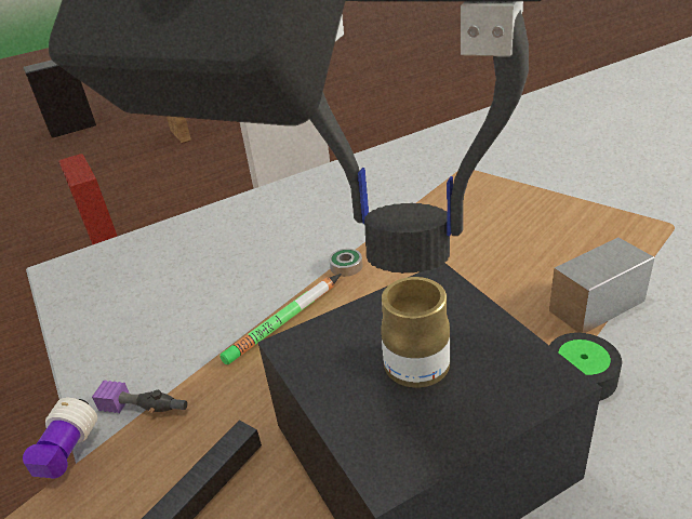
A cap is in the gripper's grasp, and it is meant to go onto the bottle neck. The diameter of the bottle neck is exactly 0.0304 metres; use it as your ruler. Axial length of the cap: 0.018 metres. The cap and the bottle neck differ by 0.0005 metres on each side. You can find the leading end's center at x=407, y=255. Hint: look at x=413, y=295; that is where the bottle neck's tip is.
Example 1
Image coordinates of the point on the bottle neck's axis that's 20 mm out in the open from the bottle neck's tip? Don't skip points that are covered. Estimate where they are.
x=412, y=261
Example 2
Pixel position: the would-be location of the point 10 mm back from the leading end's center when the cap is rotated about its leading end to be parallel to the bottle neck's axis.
x=406, y=237
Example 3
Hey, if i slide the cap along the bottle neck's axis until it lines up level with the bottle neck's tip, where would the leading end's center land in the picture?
x=409, y=294
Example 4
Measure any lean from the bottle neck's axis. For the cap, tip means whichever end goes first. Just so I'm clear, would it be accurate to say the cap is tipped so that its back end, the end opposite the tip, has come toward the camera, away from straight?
No
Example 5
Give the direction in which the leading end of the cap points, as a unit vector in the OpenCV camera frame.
[0.06, 0.91, 0.41]
